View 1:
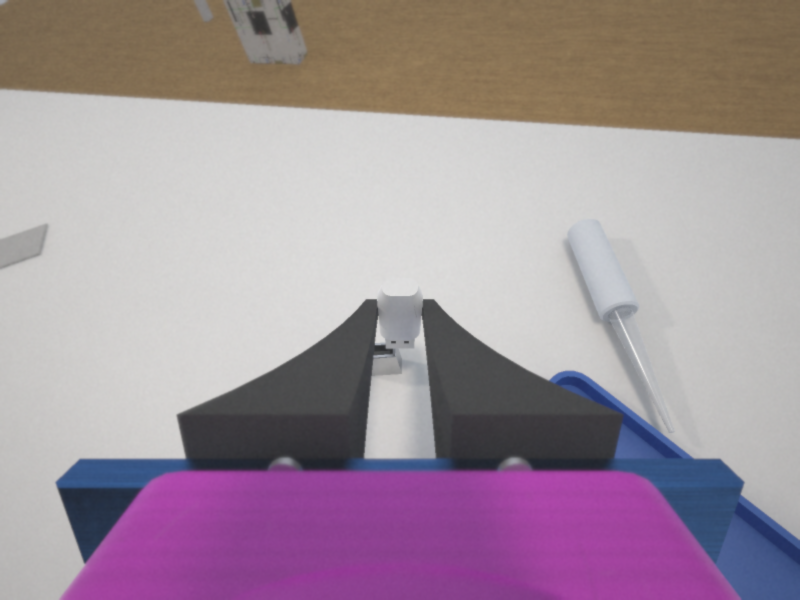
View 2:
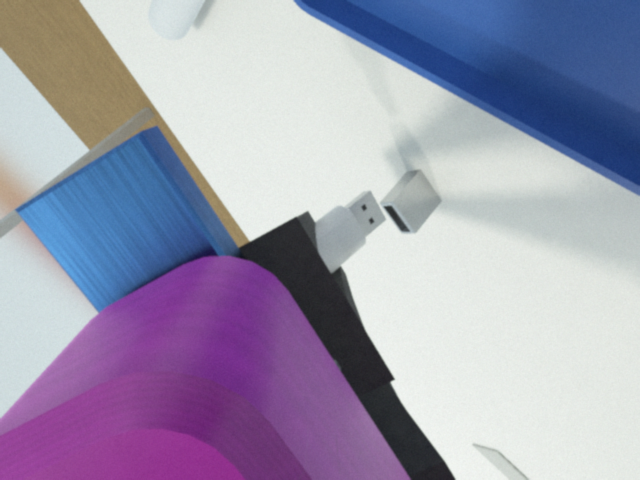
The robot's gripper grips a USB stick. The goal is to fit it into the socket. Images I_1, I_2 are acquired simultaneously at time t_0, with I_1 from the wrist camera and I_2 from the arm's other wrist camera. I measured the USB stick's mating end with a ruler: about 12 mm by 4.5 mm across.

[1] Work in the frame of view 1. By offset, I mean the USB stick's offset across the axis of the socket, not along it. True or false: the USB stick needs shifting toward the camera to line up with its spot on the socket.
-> False

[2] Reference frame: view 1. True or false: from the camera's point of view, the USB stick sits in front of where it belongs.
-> True

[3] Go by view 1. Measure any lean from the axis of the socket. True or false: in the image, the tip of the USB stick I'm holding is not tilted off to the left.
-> False

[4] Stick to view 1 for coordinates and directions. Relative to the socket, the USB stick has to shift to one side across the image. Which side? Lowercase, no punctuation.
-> left

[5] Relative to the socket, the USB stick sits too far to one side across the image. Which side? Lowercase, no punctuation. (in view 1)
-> right

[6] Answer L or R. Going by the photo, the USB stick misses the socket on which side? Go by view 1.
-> R
